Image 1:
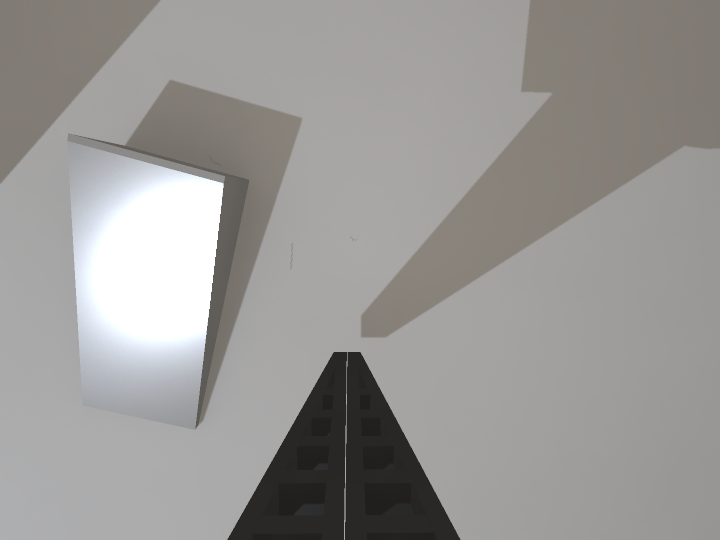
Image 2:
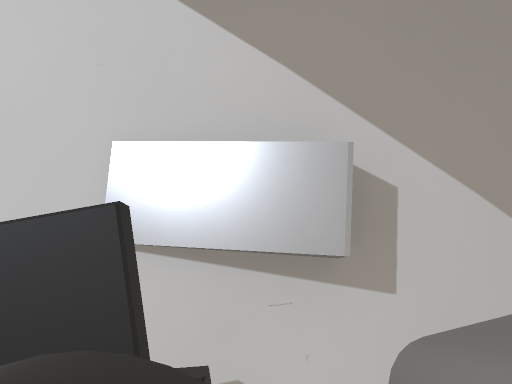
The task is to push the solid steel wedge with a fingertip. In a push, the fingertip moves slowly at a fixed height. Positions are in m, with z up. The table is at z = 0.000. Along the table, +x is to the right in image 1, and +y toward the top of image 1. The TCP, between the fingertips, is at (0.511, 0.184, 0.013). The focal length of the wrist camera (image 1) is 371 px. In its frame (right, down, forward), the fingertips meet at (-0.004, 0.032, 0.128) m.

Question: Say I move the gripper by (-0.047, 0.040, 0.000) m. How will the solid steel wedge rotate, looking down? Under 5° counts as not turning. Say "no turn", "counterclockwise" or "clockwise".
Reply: counterclockwise

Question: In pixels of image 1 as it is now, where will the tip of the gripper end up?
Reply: (201, 248)
